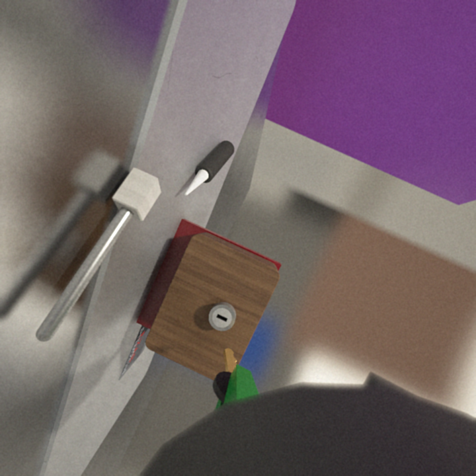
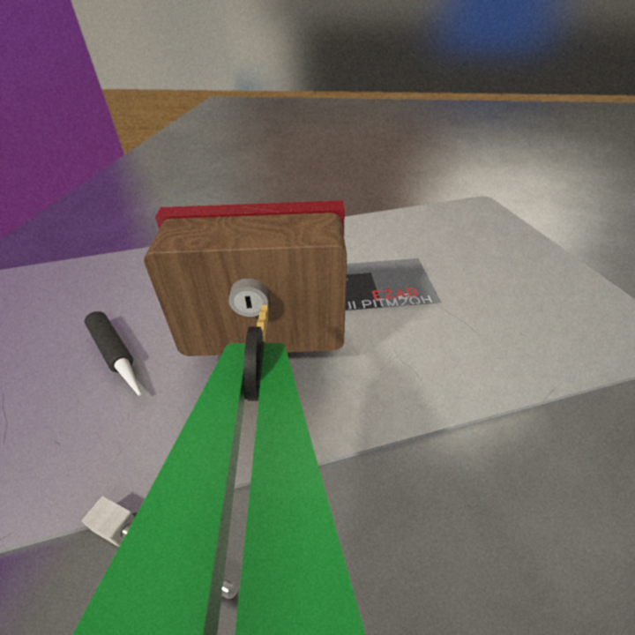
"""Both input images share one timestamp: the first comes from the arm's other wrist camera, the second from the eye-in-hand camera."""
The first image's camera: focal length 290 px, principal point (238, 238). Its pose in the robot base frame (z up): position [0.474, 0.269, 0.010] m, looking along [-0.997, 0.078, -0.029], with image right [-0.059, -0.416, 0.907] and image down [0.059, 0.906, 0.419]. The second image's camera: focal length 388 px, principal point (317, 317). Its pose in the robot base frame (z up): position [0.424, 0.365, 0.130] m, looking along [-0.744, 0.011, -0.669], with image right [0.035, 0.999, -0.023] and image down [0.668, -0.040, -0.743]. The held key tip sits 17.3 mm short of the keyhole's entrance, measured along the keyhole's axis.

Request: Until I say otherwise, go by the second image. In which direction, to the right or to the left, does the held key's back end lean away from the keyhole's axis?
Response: left
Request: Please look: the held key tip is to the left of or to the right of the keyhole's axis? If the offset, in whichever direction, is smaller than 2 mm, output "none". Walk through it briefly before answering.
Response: Leading end at (265, 306), keyhole at (248, 302)
Gap along the axis ≈ 17.3 mm
Pushed straight in, it lands at (267, 281)
Its miss has a component of 16.6 px to the right
Scale that way ≈ 2.27 px/mm
Offset = 16.6 / 2.27 = 7.3 mm
Answer: right
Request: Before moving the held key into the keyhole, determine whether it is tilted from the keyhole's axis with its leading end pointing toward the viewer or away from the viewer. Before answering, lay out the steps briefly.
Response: If it were straight, the held key would be seen about 41° from end-on
It's seen about 29° from end-on
Its back end leans 41 - 29 = 12° toward the viewer, so its leading end points away from the viewer
Answer: away
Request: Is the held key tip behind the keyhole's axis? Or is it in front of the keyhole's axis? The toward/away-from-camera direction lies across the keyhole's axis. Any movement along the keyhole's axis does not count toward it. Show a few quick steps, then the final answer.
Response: The second image: leading end at (265, 306), keyhole at (248, 302)
The first image: leading end at (228, 350), keyhole at (221, 317)
Let g be the gap along the axis, d the offset away from the second image's camera, and s the offset to the right in the second image
s ≈ 7.3 mm
In the second image it looks 0.8 mm out along the axis: 0.65 g + 0.76 d - 0.02 s = 0.8
In the first image it looks 10.3 mm across the axis (right is positive): -0.95 d - 0.32 s = 10.3
Solving: g = 17.0 mm, d = -13.3 mm
Answer: in front
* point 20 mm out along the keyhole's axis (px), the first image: (218, 329)
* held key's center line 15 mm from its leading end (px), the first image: (231, 364)
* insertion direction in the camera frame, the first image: [0.06, -0.06, 1.00]
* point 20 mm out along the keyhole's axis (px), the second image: (243, 332)
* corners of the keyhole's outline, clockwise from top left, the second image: (244, 296), (250, 295), (252, 308), (246, 308)
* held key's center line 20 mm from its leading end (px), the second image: (260, 333)
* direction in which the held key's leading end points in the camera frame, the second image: [-0.03, -0.51, 0.86]
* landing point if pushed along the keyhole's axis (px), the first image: (231, 338)
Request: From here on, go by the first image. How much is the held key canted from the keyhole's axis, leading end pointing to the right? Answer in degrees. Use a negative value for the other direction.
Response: -11
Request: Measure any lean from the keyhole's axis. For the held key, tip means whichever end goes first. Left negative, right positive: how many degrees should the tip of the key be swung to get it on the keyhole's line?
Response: 11°
